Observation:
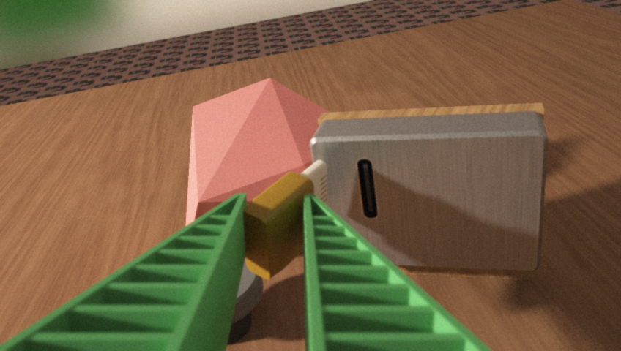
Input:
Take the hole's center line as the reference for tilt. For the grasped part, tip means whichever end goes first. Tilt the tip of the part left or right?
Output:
Left
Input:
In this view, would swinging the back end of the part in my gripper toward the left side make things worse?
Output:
Yes
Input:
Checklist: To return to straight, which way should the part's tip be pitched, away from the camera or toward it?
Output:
The tip should be pitched 9° away from the camera.
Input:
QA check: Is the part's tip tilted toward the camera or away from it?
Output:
The tip is tilted 9° toward the camera.
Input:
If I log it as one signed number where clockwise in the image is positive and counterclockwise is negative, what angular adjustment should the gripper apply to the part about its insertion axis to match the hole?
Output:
-10°
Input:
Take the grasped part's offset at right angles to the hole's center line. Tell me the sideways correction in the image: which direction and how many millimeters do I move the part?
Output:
Right, 14 mm
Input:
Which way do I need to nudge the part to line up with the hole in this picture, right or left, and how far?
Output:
Right, 14 mm
